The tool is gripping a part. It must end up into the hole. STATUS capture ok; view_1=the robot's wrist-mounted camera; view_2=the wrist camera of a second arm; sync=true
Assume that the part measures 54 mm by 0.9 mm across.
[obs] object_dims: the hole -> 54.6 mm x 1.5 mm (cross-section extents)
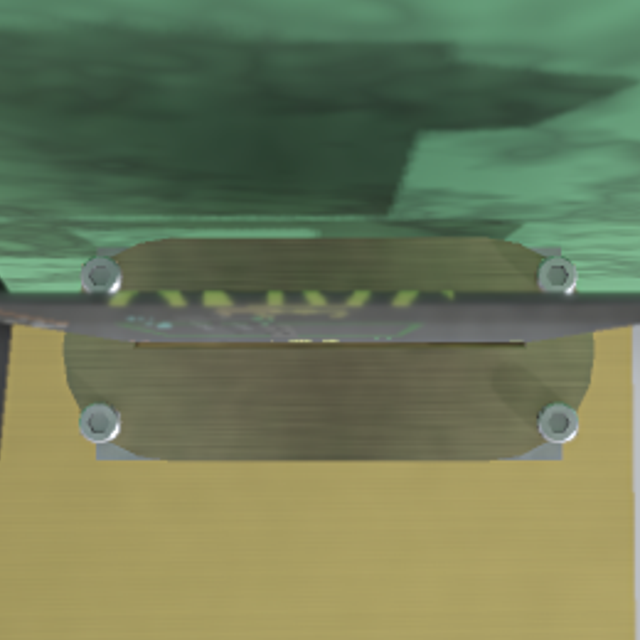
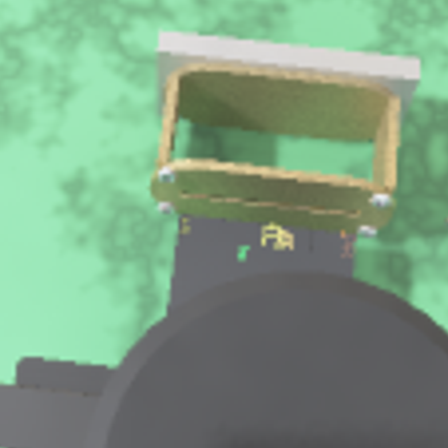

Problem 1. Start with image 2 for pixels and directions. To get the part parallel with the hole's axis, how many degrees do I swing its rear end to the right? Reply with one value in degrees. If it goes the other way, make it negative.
0
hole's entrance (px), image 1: (330, 340)
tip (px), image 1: (329, 338)
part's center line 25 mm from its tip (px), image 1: (329, 332)
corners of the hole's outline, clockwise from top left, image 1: (141, 334), (518, 334), (518, 345), (141, 345)
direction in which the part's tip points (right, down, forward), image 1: [0.00, 0.04, 1.00]
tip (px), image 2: (267, 224)
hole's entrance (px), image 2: (269, 204)
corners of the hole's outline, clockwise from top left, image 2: (183, 193), (356, 213), (355, 215), (183, 195)
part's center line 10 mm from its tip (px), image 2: (264, 253)
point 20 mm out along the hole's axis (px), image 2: (263, 263)
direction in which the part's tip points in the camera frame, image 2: [0.13, -0.92, 0.36]
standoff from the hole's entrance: 7 mm
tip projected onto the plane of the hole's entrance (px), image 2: (269, 204)
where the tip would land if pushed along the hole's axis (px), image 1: (329, 339)
